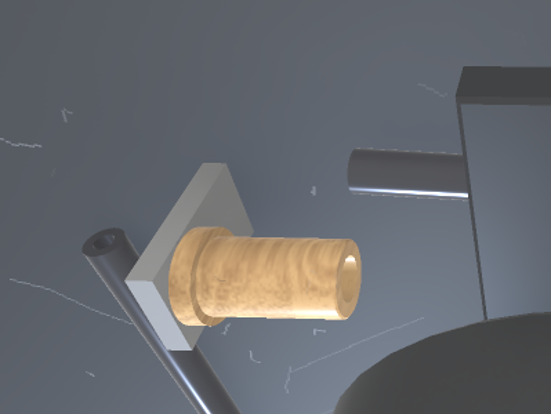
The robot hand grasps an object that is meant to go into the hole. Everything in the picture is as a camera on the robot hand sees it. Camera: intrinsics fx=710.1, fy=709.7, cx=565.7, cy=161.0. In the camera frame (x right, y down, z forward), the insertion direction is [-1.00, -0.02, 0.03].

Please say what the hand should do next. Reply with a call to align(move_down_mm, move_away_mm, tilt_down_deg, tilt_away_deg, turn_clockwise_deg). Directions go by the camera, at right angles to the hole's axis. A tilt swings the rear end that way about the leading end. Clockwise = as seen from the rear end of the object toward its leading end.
align(23.1, 3.5, -2, 1, 0)
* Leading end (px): (355, 170)
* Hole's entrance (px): (349, 278)
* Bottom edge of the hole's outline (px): (348, 302)
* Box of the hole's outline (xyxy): [341, 255, 357, 302]
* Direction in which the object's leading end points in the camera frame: [-1.00, -0.06, 0.05]
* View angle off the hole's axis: 72°
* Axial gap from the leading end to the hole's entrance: 1.4 mm
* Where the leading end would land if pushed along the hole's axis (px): (349, 170)
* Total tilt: 3°
